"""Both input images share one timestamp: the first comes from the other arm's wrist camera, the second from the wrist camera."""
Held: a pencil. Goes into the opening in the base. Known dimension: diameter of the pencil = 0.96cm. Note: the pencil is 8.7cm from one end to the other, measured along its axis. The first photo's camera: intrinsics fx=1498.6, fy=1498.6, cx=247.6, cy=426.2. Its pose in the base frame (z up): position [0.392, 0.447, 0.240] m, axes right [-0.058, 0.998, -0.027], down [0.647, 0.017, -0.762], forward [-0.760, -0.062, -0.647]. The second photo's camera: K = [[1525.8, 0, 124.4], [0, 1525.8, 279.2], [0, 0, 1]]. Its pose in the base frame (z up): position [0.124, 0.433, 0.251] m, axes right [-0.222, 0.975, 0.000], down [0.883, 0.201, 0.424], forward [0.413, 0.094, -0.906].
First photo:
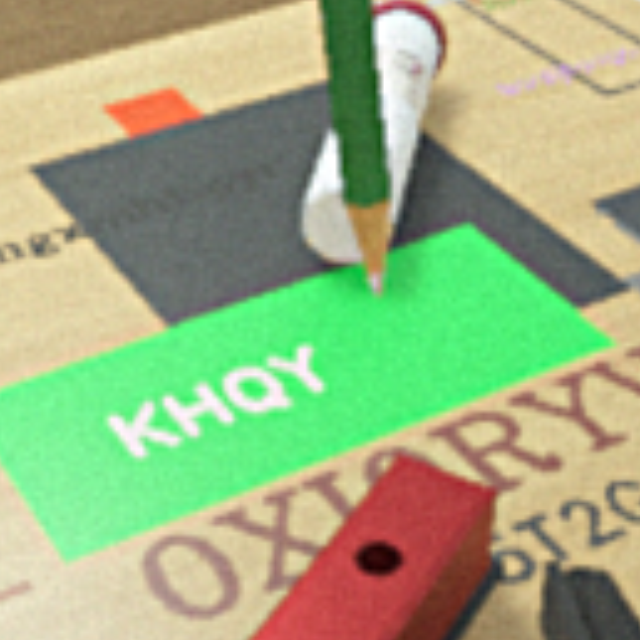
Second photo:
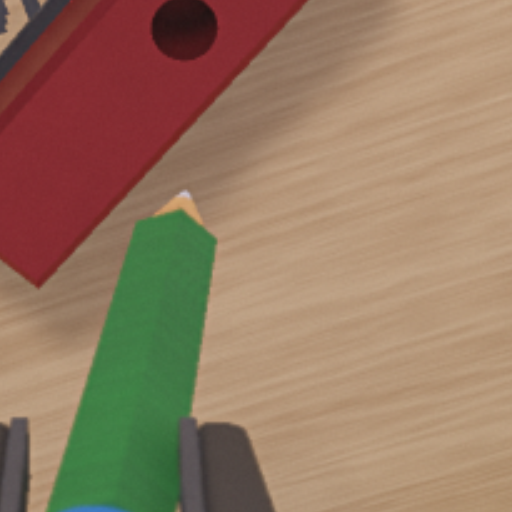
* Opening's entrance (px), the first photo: (378,558)
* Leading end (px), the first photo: (378,294)
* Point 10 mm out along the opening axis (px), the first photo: (380,522)
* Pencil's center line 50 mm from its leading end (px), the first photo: (347,11)
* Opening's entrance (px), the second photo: (184,28)
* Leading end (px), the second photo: (185,195)
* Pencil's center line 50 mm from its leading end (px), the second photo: (142,379)
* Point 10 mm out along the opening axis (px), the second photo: (186,47)
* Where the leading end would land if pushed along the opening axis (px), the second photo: (169,34)
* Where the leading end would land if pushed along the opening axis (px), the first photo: (368,563)
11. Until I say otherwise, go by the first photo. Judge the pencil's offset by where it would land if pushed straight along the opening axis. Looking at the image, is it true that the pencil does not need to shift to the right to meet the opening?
No
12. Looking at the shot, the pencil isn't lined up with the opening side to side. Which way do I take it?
Right
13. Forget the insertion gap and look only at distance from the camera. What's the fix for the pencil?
Move it away from the camera.
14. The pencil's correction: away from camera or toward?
Away from the camera.
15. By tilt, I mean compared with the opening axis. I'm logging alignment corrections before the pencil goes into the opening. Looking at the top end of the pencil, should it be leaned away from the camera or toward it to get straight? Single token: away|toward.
toward
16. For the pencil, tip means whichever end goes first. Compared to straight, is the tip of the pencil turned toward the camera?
Yes
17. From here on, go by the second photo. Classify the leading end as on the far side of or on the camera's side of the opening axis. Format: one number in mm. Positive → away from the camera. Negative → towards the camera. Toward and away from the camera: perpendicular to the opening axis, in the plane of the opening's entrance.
0.6
